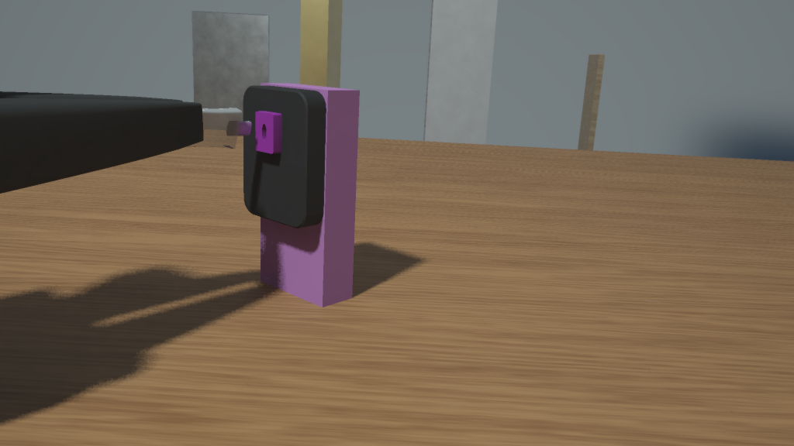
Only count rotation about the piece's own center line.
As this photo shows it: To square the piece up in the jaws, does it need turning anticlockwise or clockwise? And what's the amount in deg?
14° anticlockwise
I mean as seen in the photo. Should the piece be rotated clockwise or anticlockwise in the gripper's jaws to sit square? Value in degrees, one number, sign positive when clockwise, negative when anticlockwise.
-14
